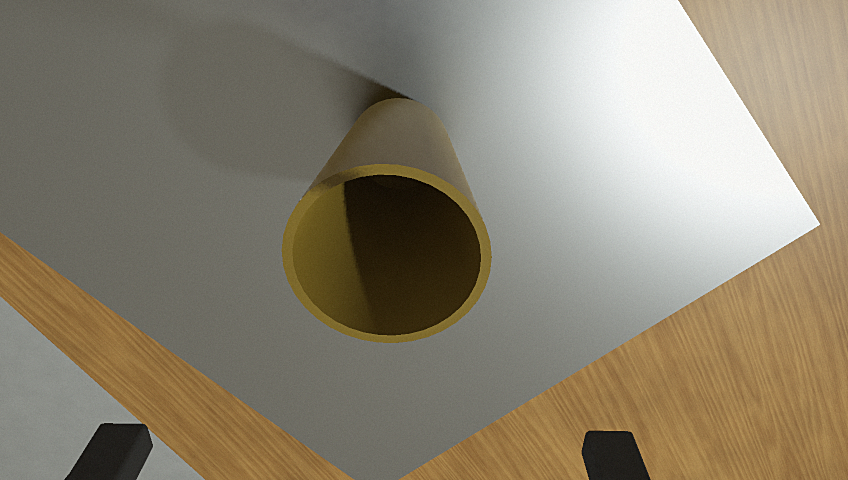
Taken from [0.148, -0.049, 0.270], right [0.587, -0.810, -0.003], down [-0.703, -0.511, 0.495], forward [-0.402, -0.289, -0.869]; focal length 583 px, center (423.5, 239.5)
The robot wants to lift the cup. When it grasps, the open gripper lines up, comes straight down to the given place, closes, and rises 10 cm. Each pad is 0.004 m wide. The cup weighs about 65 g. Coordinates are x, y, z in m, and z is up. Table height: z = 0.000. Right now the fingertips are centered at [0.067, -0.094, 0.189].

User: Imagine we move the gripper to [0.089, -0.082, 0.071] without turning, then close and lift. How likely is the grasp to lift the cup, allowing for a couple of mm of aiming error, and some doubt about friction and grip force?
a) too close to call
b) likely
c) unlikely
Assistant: c

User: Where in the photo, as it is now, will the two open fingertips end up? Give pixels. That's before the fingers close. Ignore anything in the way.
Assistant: [279, 123] and [522, 128]

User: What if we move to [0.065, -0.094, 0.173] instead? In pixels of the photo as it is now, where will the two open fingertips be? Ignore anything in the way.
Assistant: [177, 383] and [560, 389]

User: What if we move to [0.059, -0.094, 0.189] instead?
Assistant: [135, 457] and [554, 463]

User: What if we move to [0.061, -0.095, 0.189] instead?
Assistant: [143, 455] and [564, 461]

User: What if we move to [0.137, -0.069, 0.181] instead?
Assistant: [201, 58] and [775, 69]

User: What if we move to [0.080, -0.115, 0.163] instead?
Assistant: [298, 356] and [658, 362]

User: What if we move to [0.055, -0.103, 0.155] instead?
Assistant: [218, 372] and [545, 378]
